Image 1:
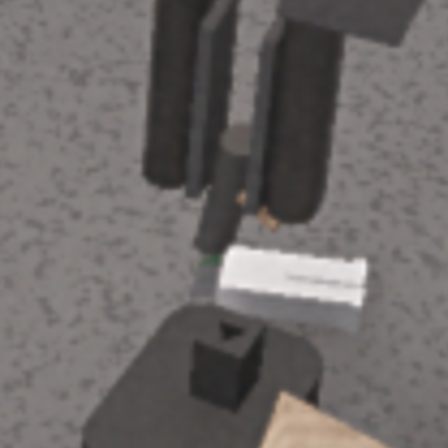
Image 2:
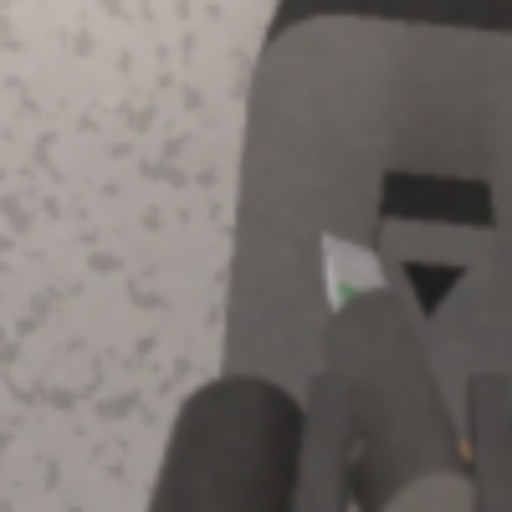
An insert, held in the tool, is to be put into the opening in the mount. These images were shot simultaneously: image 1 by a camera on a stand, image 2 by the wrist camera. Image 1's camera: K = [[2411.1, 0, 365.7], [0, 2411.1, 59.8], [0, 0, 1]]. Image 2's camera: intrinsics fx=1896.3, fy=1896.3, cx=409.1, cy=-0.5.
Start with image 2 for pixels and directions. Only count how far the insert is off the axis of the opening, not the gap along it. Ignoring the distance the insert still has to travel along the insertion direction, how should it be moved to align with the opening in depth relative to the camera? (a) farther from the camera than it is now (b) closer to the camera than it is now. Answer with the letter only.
a

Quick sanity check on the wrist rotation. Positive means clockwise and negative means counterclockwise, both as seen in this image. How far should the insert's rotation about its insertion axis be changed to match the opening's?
-19°

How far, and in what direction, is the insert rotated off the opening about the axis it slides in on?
19 degrees clockwise

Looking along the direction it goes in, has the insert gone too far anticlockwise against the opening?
No

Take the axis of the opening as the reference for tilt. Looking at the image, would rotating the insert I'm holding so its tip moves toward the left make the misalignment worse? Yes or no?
Yes

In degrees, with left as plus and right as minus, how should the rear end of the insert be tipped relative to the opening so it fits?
+9°

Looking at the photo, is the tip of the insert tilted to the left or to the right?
To the left.

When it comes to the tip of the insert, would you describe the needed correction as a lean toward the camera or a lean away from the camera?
Away

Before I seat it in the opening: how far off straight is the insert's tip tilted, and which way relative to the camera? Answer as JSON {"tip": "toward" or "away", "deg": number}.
{"tip": "toward", "deg": 5}

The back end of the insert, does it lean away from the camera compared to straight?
Yes

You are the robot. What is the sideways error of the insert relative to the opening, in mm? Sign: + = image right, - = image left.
-7.0 mm
